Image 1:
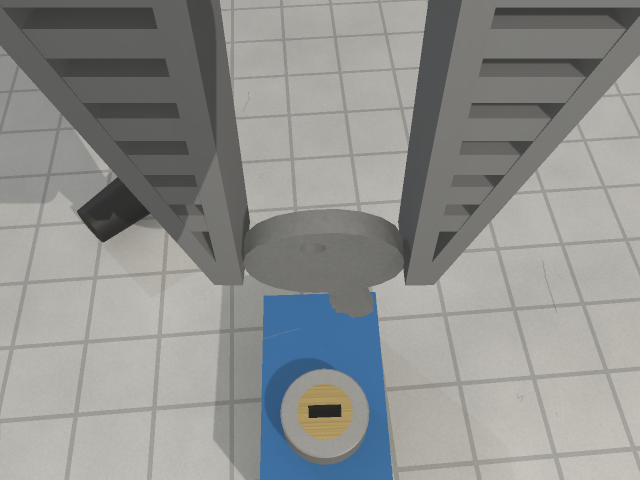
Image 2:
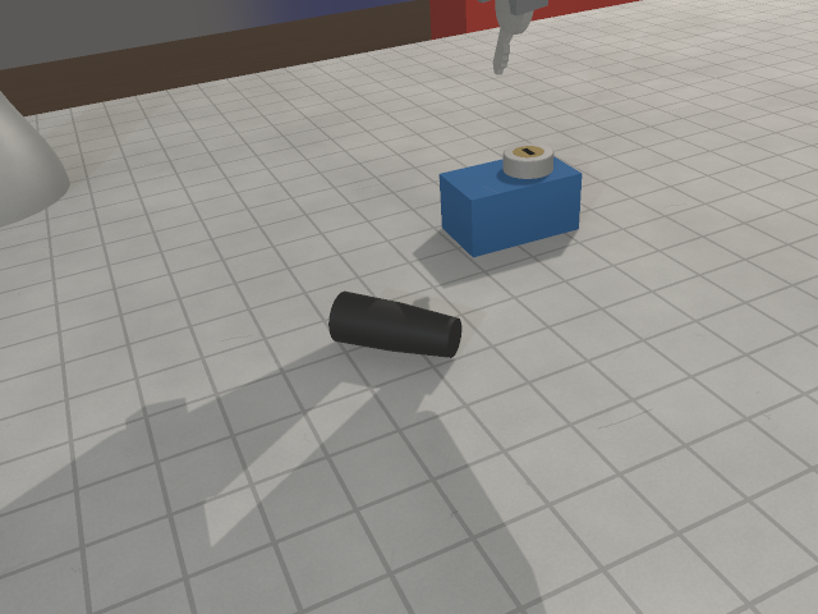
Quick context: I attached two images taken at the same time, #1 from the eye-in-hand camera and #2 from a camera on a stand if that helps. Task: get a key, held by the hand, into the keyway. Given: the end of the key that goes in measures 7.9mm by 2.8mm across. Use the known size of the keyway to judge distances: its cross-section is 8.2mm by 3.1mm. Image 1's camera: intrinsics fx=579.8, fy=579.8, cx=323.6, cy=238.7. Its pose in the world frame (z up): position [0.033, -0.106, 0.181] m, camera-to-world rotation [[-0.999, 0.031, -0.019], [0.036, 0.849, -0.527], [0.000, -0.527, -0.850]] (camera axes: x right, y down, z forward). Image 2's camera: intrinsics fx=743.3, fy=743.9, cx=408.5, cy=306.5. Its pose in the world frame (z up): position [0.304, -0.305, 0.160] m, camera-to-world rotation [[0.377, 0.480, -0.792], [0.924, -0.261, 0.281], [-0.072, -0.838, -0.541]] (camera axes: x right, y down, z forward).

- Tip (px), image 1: (356, 310)
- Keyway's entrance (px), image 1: (324, 411)
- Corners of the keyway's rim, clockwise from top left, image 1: (308, 405), (341, 404), (341, 416), (308, 418)
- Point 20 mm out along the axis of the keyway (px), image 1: (324, 386)
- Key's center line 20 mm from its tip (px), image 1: (337, 278)
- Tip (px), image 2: (498, 73)
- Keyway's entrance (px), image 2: (528, 151)
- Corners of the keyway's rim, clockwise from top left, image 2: (520, 149), (526, 148), (536, 153), (530, 155)
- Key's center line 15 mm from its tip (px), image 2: (505, 38)
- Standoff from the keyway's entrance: 34.6 mm
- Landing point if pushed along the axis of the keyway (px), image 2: (498, 151)
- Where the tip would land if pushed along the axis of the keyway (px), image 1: (350, 367)

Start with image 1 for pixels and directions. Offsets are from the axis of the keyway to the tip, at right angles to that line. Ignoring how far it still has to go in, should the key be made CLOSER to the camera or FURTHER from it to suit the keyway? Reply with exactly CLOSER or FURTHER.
CLOSER

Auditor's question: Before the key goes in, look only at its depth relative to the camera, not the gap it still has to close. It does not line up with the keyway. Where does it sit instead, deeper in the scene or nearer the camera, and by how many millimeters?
Deeper in the scene, 11.8 mm

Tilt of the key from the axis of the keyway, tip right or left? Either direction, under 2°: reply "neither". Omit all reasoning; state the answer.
Right

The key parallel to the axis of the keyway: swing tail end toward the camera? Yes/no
No

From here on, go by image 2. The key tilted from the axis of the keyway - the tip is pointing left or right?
Left

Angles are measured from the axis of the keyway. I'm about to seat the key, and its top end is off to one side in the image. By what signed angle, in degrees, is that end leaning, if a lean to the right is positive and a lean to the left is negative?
13°
